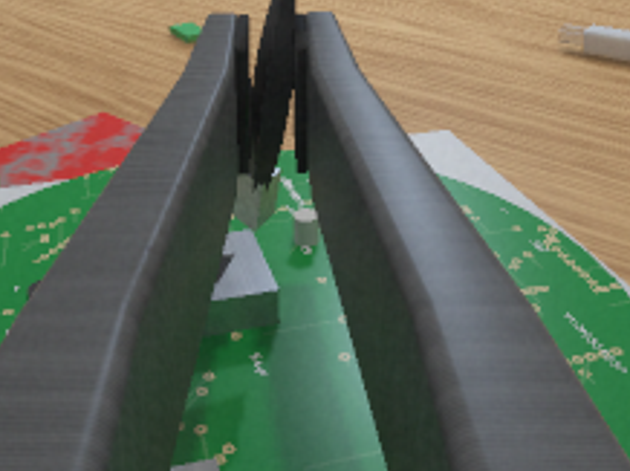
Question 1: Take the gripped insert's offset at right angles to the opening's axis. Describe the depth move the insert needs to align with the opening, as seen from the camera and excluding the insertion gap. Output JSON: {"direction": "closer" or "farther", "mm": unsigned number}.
{"direction": "farther", "mm": 4.1}
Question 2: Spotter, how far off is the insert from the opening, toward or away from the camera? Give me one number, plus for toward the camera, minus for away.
+4.1 mm
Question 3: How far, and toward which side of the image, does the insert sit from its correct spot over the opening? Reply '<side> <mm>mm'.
right 8.2mm
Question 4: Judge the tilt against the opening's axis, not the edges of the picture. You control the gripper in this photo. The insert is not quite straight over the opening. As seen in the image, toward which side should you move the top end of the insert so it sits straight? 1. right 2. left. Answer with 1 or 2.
2
